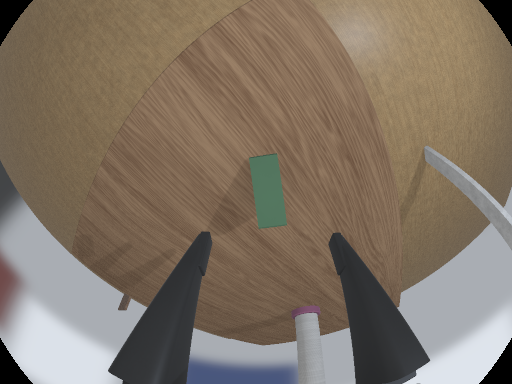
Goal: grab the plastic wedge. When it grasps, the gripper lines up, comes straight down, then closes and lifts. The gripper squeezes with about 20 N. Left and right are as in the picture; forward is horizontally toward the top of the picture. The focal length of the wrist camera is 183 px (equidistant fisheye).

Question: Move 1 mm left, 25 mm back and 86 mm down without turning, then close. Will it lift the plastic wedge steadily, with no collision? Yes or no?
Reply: Yes

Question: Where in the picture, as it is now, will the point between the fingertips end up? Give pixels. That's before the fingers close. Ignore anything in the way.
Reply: [266, 196]
